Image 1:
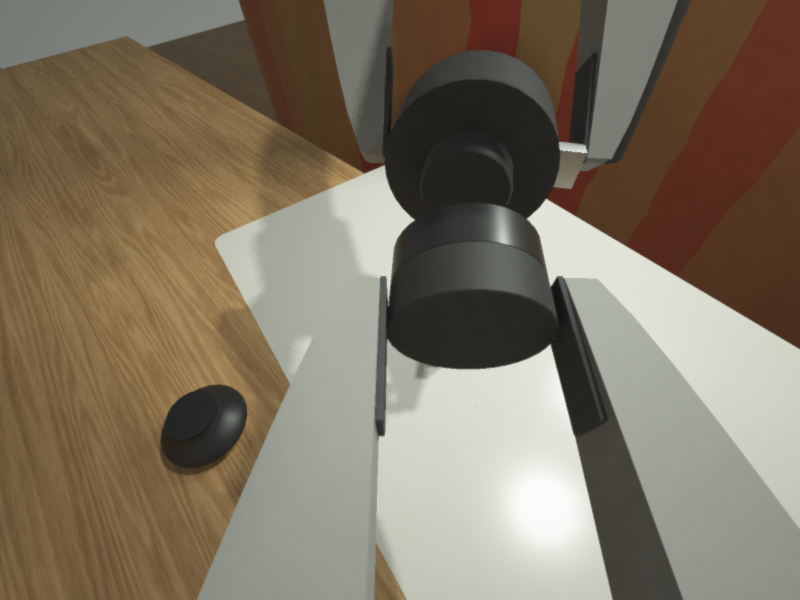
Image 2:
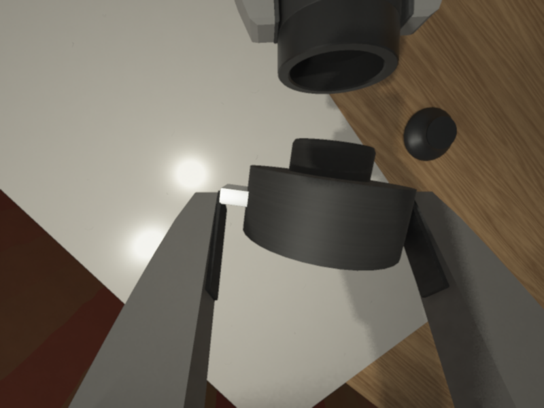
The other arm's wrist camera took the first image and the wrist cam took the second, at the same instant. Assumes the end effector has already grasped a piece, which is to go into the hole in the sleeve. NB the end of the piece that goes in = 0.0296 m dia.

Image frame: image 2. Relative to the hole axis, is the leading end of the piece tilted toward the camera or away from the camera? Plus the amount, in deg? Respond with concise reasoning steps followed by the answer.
Leading end at (333, 144)
30 mm back along its center line: (319, 223)
If it were straight, that would be at (331, 225)
The difference has a component of 0.7 px away from the camera
At about 0.48 px/mm, that's 0.7 / 0.48 = 1.5 mm
Its rear end leans asin(1.5 / 30) = 3° that way, so its leading end points toward the camera
Final answer: toward, 3°
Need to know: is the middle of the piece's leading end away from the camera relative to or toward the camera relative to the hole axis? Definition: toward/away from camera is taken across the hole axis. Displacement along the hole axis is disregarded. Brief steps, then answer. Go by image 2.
Image 2: leading end at (333, 144), hole at (334, 74)
Image 1: leading end at (464, 192), hole at (464, 257)
Let g be the gap along the axis, d the offset away from image 2's camera, and s the offset to the right in image 2
s ≈ 0.1 mm
In image 2 it looks 22.5 mm out along the axis: 0.93 g + 0.37 d = 22.5
In image 1 it looks 20.7 mm out along the axis: 0.77 g - 0.58 d + 0.28 s = 20.7
Solving: g = 25.1 mm, d = -2.3 mm
Final answer: toward
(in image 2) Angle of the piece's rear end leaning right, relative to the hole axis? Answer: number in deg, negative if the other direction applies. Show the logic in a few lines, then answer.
Leading end at (333, 144)
30 mm back along its center line: (319, 223)
If it were straight, that would be at (331, 225)
The difference has a component of 12.2 px left
At about 2.7 px/mm, that's 12.2 / 2.7 = 4.5 mm
Its rear end leans asin(4.5 / 30) = 9° that way, so its leading end points right
Final answer: -9
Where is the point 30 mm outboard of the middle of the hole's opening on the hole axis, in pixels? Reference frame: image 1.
(461, 188)
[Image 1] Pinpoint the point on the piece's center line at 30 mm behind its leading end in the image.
(471, 145)
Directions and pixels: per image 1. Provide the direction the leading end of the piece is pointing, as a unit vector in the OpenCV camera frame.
[-0.19, 0.77, -0.61]
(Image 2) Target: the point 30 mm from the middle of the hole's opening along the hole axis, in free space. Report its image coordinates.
(332, 158)
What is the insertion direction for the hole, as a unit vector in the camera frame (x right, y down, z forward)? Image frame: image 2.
[0.00, -1.00, -0.09]
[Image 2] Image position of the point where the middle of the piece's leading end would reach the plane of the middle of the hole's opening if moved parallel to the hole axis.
(334, 71)
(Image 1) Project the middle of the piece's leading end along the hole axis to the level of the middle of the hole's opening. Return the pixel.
(468, 252)
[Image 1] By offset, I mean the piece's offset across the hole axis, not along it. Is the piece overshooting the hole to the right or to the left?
right
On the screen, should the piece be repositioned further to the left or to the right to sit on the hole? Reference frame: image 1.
It should be repositioned further to the left.
